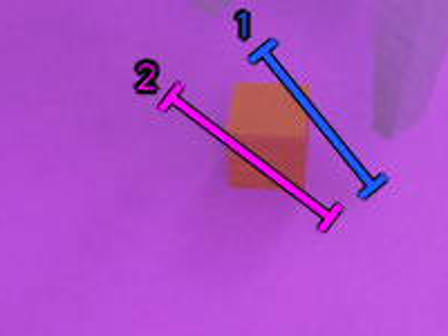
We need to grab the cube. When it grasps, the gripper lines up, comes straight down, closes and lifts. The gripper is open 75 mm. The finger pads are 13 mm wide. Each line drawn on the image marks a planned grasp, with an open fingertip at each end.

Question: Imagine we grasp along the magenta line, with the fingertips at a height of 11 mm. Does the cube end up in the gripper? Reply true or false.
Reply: false
